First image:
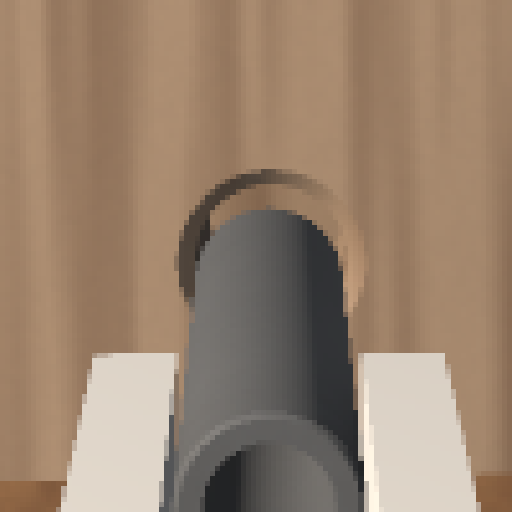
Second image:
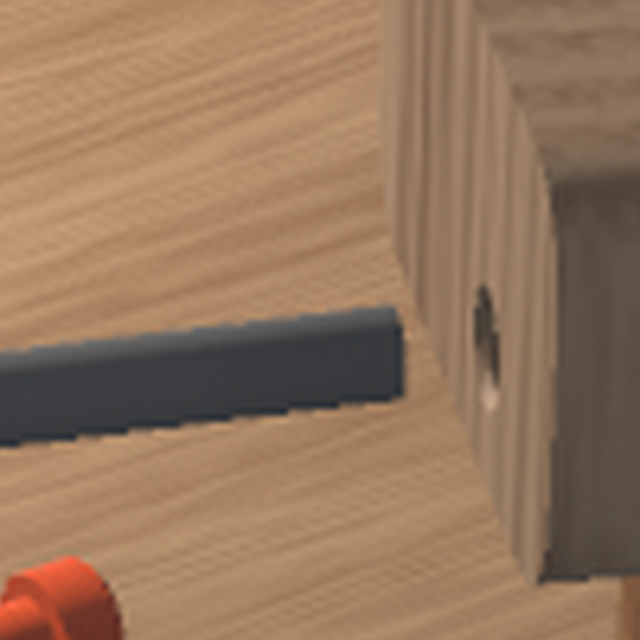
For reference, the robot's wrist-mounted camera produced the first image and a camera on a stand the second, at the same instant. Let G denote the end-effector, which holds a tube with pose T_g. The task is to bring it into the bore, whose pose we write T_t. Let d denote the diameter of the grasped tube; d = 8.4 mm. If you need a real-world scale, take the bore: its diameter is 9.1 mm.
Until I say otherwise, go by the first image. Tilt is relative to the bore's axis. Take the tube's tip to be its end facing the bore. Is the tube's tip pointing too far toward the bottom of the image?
No
